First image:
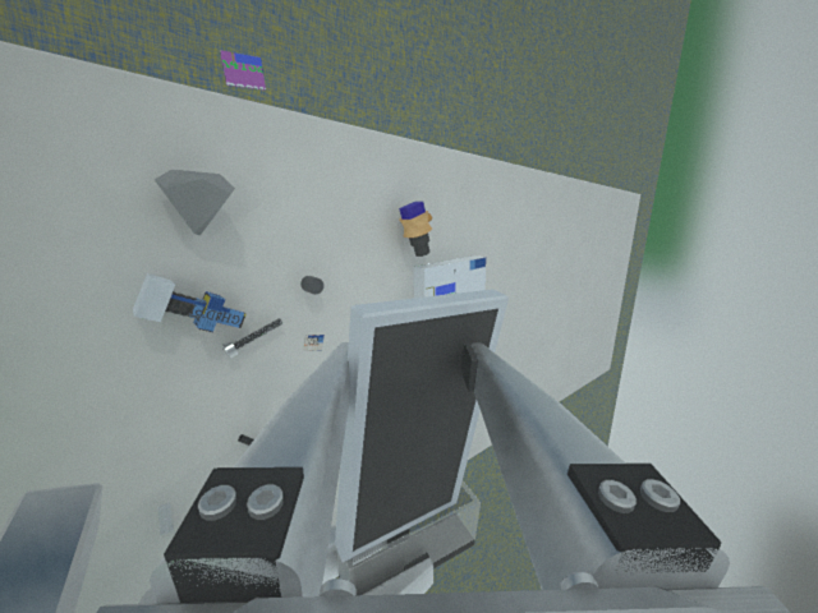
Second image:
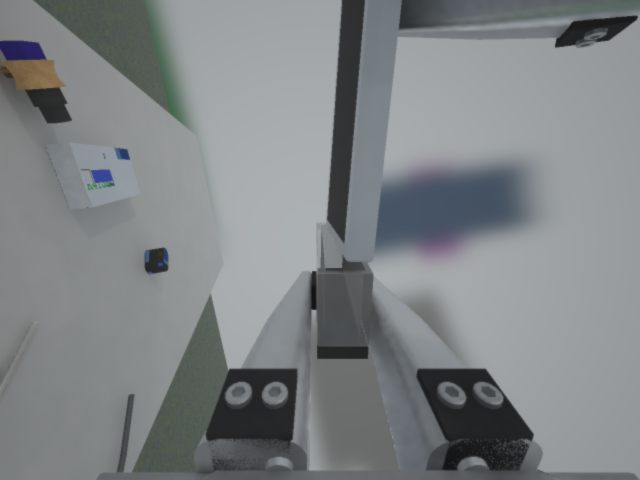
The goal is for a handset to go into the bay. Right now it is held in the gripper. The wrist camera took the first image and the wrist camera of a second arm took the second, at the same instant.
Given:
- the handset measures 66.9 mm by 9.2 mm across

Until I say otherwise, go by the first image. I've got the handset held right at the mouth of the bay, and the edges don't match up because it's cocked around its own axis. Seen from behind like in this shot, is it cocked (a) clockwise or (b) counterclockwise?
b
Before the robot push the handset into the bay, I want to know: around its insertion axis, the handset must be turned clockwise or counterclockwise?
Clockwise
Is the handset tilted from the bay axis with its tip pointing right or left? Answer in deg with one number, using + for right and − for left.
-5
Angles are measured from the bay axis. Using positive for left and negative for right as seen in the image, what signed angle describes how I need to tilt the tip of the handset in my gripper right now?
-5°
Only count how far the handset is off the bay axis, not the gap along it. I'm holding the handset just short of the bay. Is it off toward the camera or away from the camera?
It's off toward the camera.
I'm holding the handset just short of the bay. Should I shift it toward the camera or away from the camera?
I should shift it away from the camera.
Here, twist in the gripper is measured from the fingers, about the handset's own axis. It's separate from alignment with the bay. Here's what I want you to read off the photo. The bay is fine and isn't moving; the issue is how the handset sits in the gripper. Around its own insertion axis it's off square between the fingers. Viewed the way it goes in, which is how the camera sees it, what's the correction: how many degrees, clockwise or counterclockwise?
29 degrees clockwise
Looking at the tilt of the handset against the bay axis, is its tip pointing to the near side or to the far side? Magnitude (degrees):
far side, 1 degree
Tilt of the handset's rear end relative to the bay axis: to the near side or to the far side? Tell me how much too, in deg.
near side, 1 degree
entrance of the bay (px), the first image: (412, 516)
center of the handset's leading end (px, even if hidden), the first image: (400, 523)
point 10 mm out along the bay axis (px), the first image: (412, 503)
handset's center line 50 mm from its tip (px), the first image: (412, 449)
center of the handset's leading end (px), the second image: (342, 240)
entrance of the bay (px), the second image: (336, 240)
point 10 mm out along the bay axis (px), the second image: (337, 220)
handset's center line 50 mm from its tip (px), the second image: (352, 122)
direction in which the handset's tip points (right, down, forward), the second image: [-0.06, 0.97, 0.21]
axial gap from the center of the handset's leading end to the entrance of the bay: 2.6 mm
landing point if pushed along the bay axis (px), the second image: (342, 245)
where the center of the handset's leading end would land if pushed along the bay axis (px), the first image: (400, 526)
